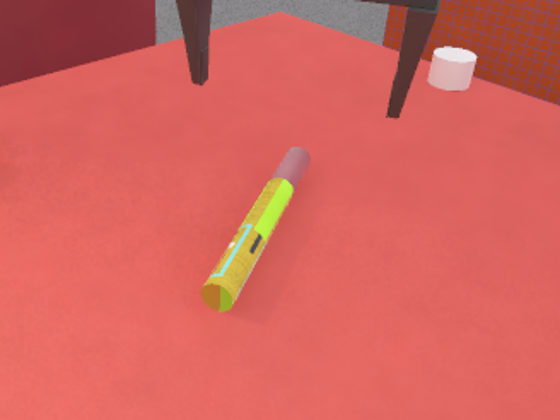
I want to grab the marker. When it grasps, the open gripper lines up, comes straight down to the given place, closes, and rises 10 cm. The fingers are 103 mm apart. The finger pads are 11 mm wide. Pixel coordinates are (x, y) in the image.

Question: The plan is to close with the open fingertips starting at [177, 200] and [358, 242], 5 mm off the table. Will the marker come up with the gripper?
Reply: Yes.
